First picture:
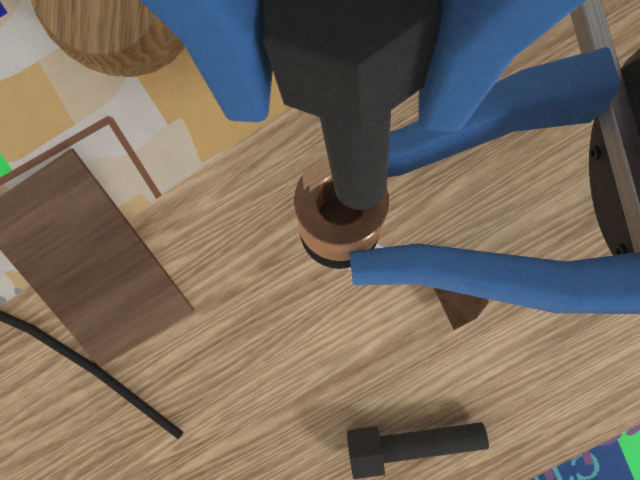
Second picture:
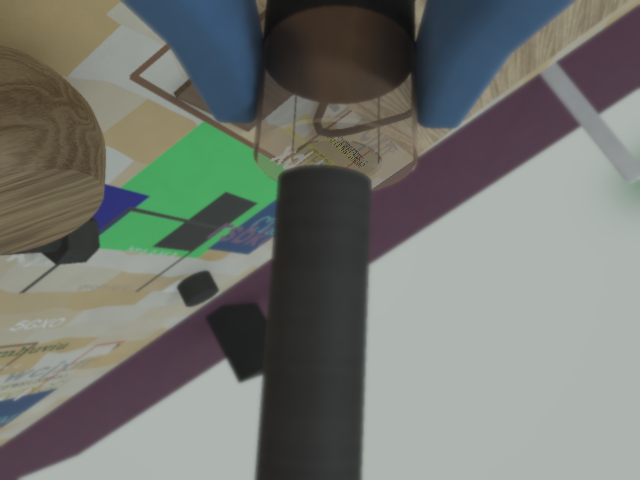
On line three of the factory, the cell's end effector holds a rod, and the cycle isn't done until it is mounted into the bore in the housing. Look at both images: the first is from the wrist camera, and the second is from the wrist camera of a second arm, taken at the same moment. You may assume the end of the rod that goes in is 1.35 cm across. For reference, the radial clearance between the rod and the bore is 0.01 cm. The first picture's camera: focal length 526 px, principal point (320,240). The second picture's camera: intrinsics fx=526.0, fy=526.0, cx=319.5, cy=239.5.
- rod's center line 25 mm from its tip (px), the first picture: (357,142)
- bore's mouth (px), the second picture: (335,163)
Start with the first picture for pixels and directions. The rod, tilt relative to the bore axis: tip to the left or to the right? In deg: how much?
5° right
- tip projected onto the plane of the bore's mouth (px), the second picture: (326,148)
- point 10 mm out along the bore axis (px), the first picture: (342,186)
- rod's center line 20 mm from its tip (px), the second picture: (317,322)
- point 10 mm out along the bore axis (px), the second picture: (333,223)
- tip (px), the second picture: (324,182)
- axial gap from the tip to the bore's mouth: 5.5 mm
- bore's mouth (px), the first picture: (341,199)
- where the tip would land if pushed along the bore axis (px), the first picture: (359,192)
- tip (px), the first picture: (360,184)
